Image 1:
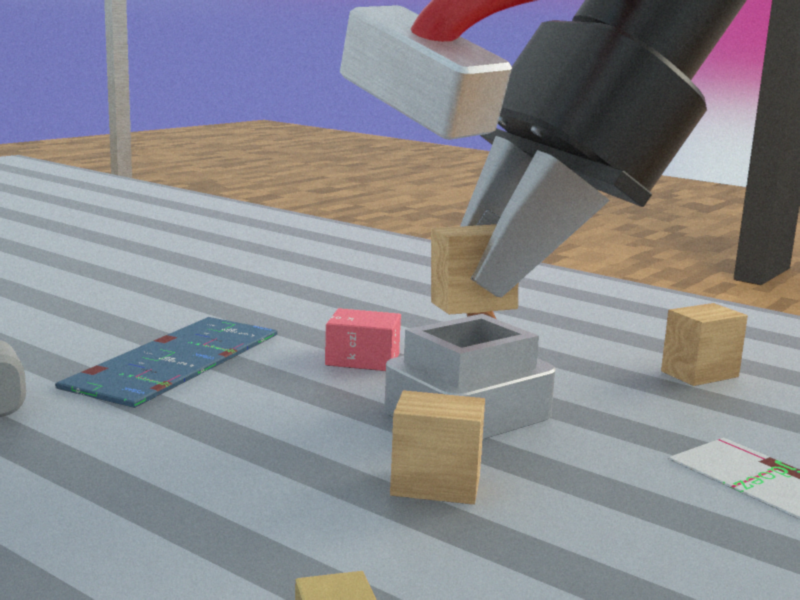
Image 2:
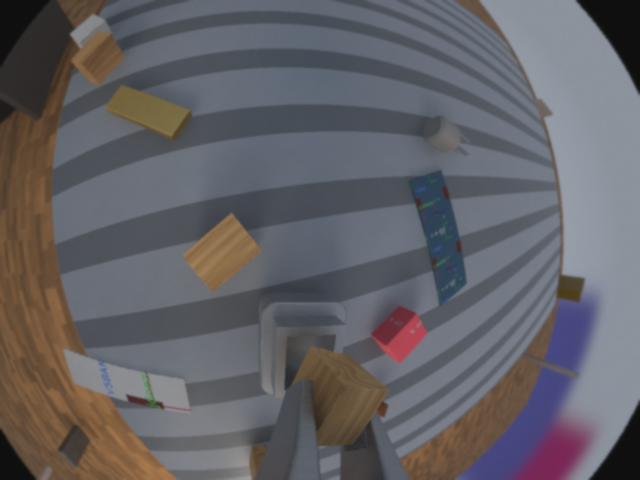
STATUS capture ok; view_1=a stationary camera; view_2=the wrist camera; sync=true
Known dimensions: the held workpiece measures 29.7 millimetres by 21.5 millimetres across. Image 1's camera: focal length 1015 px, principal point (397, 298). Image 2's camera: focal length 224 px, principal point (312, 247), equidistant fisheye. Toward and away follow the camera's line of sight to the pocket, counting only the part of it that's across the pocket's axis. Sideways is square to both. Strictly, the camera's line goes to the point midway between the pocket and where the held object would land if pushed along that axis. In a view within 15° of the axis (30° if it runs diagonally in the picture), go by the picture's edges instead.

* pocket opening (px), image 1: (472, 332)
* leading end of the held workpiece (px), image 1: (473, 306)
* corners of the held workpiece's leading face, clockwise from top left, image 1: (430, 302), (497, 297), (518, 309), (448, 315)
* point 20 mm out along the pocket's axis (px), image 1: (475, 285)
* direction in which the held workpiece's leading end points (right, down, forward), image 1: [0.01, 0.97, 0.23]
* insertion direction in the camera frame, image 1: [-0.04, 0.96, 0.28]
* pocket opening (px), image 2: (309, 364)
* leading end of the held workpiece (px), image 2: (317, 377)
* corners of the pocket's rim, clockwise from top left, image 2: (286, 336), (336, 334), (328, 386), (284, 390)
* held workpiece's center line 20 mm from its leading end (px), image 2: (336, 403)
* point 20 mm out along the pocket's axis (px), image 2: (322, 387)
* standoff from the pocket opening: 11 mm
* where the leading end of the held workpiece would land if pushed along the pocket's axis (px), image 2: (310, 365)
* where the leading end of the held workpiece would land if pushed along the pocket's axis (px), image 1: (472, 332)
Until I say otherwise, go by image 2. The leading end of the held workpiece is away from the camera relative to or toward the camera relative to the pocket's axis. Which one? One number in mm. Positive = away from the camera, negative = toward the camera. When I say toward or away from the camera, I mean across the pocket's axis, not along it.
1
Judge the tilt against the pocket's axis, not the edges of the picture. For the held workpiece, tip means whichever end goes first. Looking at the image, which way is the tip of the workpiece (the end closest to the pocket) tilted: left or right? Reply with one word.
left
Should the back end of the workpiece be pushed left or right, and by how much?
Left, 4°
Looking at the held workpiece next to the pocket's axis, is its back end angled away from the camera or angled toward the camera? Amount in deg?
2° away
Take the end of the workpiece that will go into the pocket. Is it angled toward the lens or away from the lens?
Toward the lens
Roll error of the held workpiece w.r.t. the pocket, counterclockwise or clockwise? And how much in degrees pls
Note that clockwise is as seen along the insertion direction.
21° clockwise
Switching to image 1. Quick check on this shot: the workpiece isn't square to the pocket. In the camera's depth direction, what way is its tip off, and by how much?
Toward the camera, 3°
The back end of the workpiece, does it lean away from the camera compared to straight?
Yes
